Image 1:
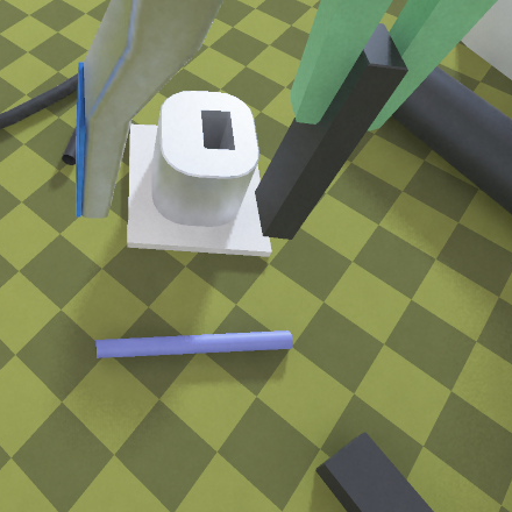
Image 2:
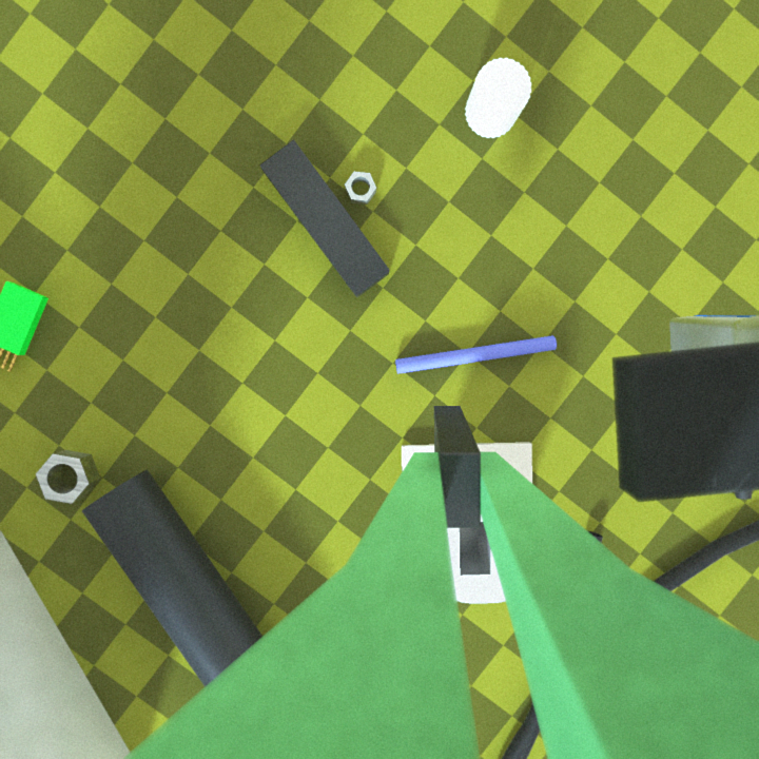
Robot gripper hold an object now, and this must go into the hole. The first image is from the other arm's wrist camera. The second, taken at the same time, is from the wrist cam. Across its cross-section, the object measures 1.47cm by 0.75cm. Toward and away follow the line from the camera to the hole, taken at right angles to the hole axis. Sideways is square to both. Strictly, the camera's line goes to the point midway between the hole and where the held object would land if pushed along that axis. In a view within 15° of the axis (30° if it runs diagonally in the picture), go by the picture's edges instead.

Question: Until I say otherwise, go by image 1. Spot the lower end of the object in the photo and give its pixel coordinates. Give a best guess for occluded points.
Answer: (272,215)
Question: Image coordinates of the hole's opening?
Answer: (217,129)
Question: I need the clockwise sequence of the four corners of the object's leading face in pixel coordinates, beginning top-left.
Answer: (254,192), (281,195), (291,240), (262,237)
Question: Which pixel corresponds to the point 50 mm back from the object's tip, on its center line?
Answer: (362,66)
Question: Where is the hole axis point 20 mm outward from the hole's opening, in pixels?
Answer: (230,83)
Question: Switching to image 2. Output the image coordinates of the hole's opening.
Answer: (475,548)
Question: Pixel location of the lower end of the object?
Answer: (447,430)
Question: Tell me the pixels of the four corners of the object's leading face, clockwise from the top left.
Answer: (433,405), (460,405), (460,455), (434,455)
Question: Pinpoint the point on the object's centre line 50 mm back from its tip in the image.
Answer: (458,482)
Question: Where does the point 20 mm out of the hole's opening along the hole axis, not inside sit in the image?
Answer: (489,574)
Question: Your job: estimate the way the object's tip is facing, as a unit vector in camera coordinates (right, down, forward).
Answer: [0.08, -0.11, 0.99]
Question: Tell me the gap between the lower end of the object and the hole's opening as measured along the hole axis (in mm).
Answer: 9.3 mm
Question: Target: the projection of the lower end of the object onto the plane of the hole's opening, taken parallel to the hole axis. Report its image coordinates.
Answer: (442,426)
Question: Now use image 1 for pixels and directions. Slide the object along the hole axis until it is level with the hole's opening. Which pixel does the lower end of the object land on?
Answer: (263,233)
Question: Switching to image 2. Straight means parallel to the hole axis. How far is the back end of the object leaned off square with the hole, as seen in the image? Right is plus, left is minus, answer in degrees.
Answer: -6°
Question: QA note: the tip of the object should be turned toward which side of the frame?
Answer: Left
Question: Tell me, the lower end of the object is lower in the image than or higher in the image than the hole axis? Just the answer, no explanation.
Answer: Higher
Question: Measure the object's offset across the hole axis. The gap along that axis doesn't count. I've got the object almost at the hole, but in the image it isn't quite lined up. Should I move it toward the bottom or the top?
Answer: bottom
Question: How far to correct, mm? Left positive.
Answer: -10.3 mm
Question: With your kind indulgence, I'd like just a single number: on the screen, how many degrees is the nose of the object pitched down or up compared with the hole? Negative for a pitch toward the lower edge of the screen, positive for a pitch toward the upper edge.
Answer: +4°
